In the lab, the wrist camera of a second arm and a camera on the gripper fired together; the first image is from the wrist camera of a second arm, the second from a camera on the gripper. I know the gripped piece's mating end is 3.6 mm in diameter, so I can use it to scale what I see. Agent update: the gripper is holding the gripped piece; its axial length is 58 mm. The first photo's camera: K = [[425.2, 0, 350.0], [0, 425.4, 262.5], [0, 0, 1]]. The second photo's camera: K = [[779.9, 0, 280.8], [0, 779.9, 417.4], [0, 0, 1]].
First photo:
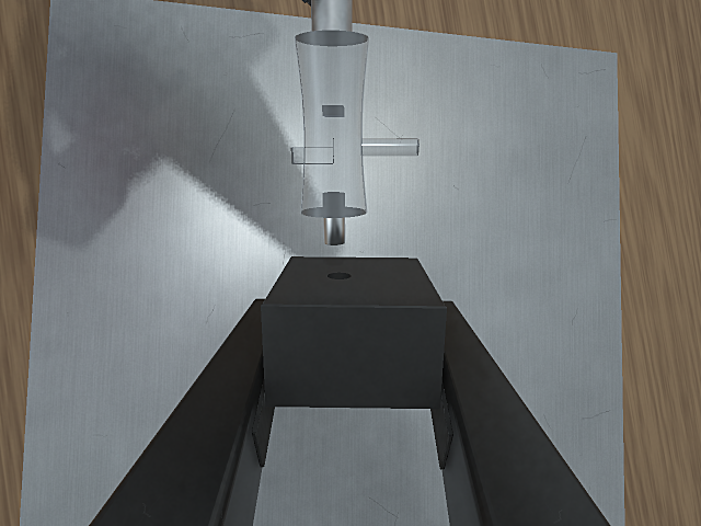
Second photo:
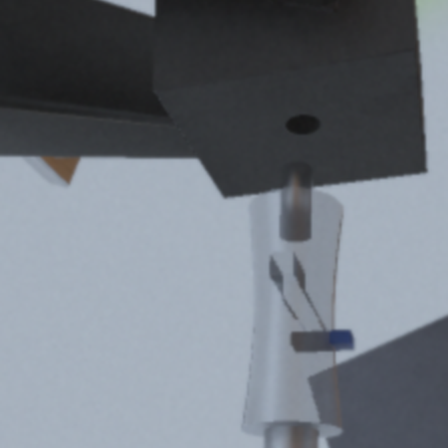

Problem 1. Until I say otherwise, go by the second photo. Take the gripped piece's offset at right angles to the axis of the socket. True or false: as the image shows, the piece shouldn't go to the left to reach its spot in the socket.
True

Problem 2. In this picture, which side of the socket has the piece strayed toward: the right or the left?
It has strayed toward the left.

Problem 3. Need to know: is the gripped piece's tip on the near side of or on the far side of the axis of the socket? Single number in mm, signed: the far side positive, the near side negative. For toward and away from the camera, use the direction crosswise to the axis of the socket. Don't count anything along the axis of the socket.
-0.6

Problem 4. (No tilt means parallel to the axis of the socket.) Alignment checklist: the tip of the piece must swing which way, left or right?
left
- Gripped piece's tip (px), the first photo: (334, 242)
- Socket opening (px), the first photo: (339, 275)
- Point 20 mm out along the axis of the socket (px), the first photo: (339, 155)
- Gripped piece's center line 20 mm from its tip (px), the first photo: (332, 115)
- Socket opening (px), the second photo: (303, 124)
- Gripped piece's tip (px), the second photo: (296, 169)
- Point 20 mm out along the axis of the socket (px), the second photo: (306, 287)
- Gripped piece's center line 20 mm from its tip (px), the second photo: (293, 336)
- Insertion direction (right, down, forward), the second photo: [-0.02, -0.98, 0.20]
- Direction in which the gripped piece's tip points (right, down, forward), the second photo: [0.02, -0.98, 0.19]
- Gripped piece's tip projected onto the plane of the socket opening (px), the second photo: (295, 122)
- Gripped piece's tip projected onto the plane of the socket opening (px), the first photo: (334, 277)
